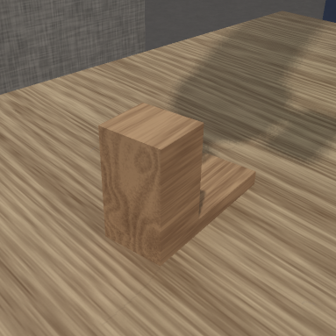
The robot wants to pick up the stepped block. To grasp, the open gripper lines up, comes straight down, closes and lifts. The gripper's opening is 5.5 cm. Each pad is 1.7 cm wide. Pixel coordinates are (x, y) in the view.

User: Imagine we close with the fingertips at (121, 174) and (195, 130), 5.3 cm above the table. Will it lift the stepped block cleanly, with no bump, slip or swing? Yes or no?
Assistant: Yes
